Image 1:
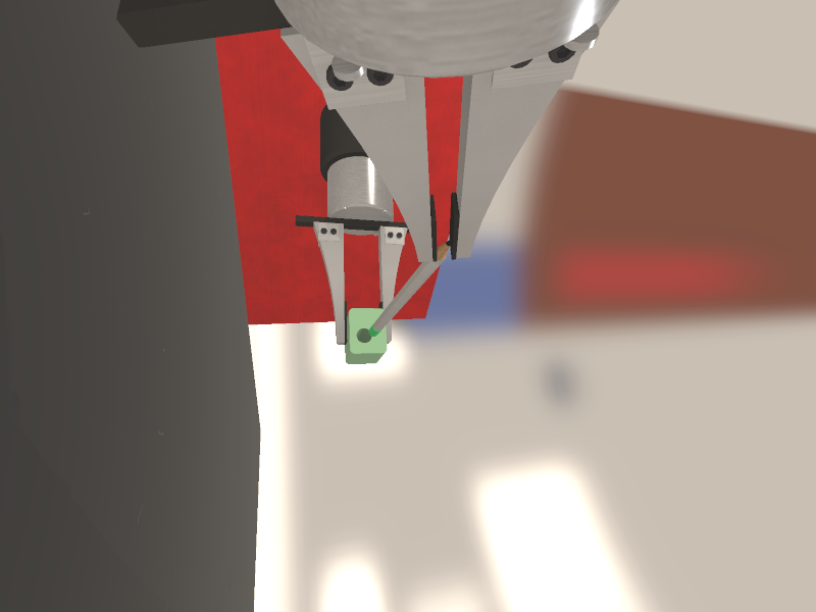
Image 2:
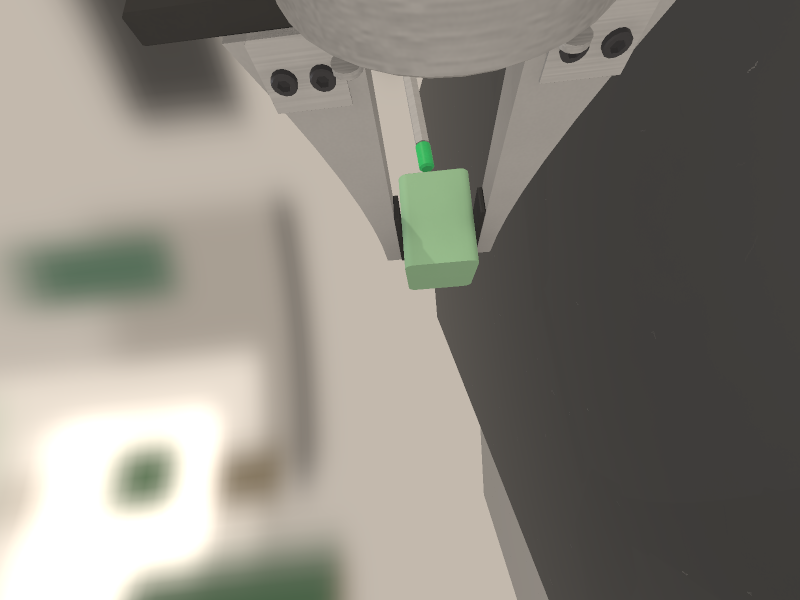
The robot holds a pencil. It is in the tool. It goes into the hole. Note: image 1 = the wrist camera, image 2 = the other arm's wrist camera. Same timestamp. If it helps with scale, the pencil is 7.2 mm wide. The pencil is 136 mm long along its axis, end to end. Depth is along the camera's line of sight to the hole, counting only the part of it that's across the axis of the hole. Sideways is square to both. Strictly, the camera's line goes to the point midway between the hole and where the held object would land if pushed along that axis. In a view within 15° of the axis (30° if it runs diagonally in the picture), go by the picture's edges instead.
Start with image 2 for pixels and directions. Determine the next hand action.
Tilt the pencil's tail end 5 degrees right, pivoting on its leading end. Shift the pencil 4.4 mm right and 1.9 mm closer to the camera. Then push it straight in.
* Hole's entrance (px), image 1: [364, 335]
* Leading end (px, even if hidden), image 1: [373, 332]
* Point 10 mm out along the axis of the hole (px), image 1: [366, 331]
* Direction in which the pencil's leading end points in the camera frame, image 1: [-0.32, 0.34, 0.88]
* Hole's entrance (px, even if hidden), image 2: [439, 197]
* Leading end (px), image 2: [427, 169]
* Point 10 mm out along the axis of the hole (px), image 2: [437, 177]
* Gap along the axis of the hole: 16.5 mm
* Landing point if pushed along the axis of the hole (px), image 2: [430, 200]
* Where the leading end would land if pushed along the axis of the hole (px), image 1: [369, 338]
